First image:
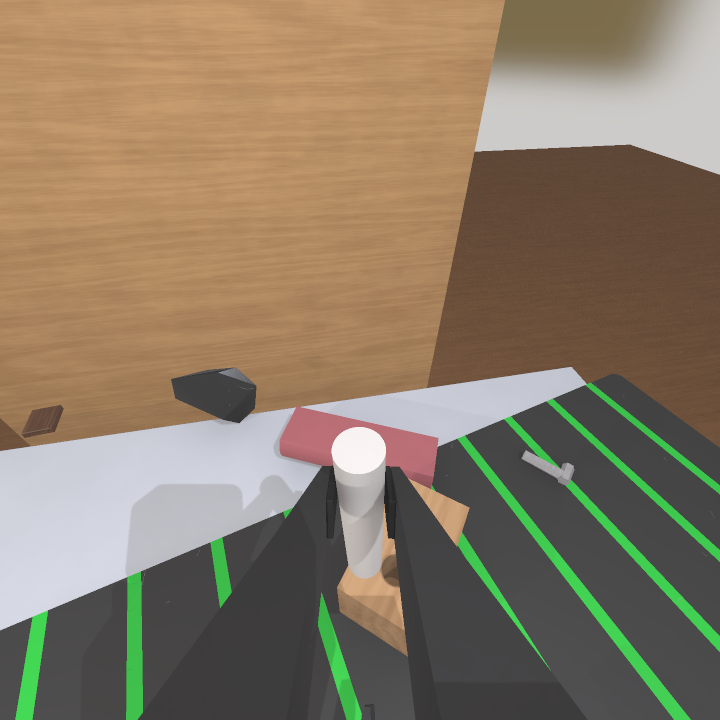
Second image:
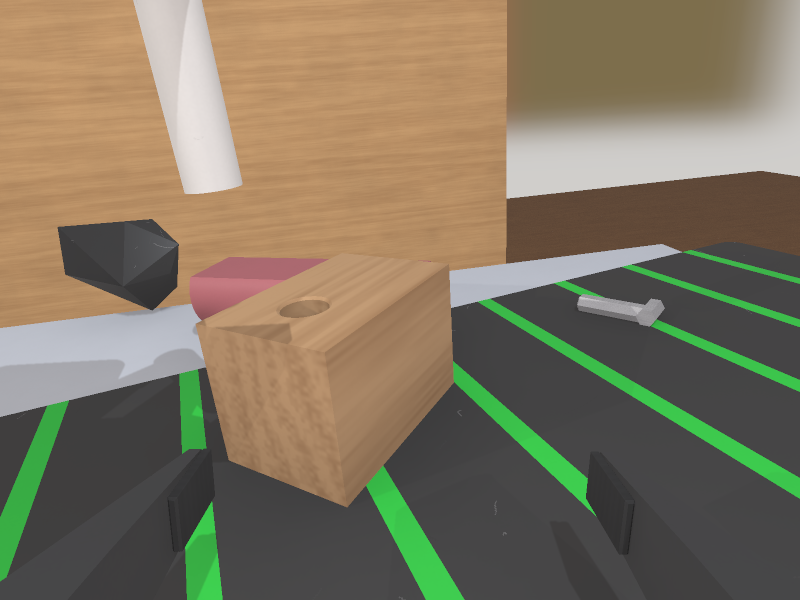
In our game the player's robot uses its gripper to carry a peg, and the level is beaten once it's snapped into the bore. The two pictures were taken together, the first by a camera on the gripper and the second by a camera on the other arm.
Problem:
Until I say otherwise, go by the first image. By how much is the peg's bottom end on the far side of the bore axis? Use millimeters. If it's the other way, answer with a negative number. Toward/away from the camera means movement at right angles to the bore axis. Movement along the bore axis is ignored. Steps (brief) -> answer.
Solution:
The first image: tip at (364, 559), bore at (396, 569)
The second image: tip at (214, 188), bore at (304, 306)
Let g be the gap along the axis, d the offset away from the first image's camera, and s the offset to the right in the first image
s ≈ -15.7 mm
In the first image it looks -0.6 mm out along the axis: 0.3 g + 0.95 d + 0.11 s = -0.6
In the second image it looks 35.7 mm out along the axis: 0.93 g + 0.32 d - 0.16 s = 35.7
Solving: g = 39.6 mm, d = -11.3 mm
Final answer: -11.3
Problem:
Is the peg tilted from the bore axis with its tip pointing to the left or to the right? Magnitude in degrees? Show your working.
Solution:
Tip at (364, 559)
50 mm back along its center line: (362, 510)
If it were straight, that would be at (367, 510)
The difference has a component of 5.2 px to the left
At about 2.81 px/mm, that's 5.2 / 2.81 = 1.9 mm
Its top leans asin(1.9 / 50) = 2° that way, so its tip points to the right
Final answer: 2 deg right
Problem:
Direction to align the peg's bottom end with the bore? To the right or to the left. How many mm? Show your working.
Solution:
Tip at (364, 559), bore at (396, 569)
Gap along the axis ≈ 39.5 mm
Pushed straight in, it lands at (363, 585)
Its miss has a component of 29.9 px to the left
Scale that way ≈ 1.9 px/mm
Offset = 29.9 / 1.9 = 15.7 mm
Final answer: 15.7 mm right
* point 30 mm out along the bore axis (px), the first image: (400, 548)
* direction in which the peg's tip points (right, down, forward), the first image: [0.03, 0.73, 0.68]
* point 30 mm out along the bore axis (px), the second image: (289, 212)
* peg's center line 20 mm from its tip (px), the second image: (195, 110)
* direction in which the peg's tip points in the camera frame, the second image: [0.11, 0.92, 0.37]
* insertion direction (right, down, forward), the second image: [0.07, 0.93, 0.37]
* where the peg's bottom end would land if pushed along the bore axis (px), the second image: (241, 319)
